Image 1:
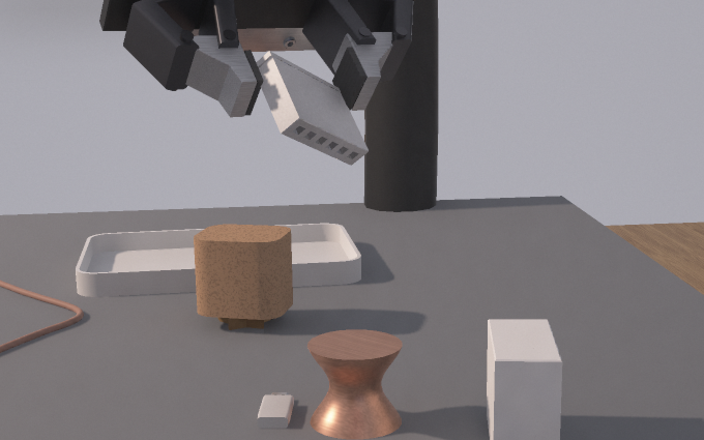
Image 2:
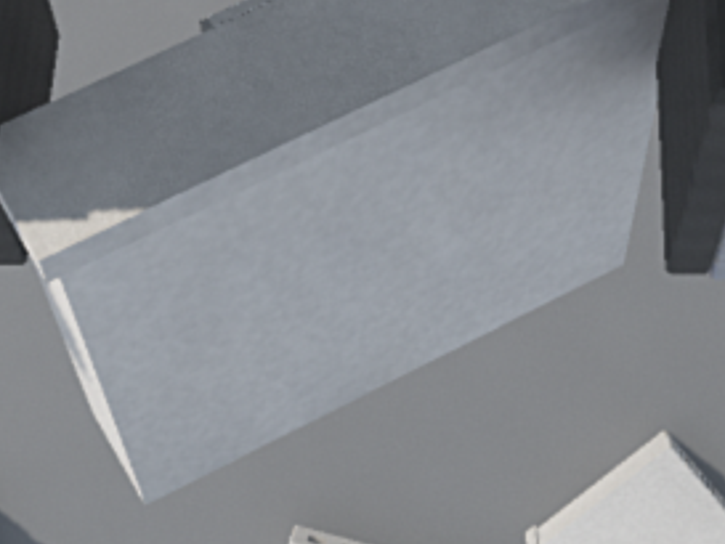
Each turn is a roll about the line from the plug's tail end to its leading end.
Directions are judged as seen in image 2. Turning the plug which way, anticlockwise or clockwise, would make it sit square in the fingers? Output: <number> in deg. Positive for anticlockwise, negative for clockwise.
-31
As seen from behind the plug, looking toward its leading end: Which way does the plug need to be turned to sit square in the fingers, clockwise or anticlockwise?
Clockwise
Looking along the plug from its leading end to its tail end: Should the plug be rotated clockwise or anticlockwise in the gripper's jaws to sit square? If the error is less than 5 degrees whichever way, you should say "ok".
Anticlockwise
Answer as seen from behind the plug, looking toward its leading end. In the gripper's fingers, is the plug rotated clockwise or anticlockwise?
Anticlockwise
